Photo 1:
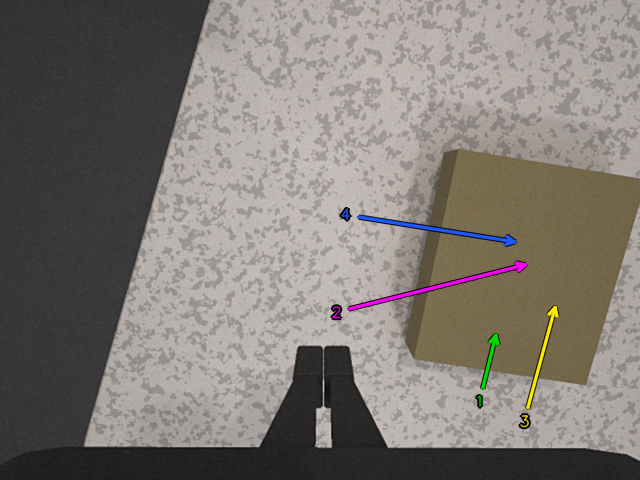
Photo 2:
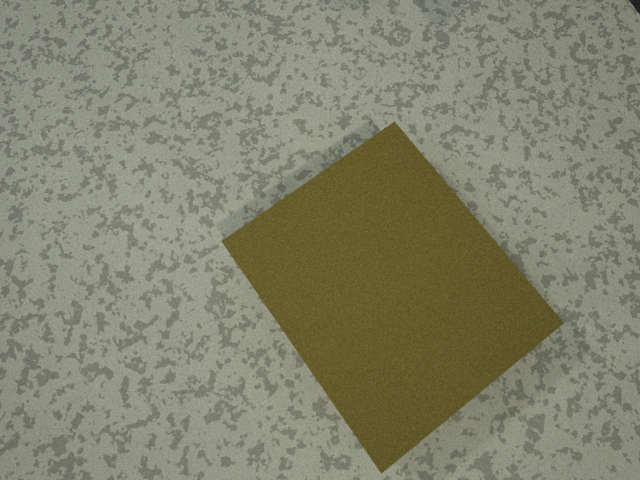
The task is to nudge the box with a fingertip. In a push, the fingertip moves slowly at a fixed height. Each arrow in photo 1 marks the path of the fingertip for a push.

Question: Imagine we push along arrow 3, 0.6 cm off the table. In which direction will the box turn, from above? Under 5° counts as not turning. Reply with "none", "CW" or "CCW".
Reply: CCW
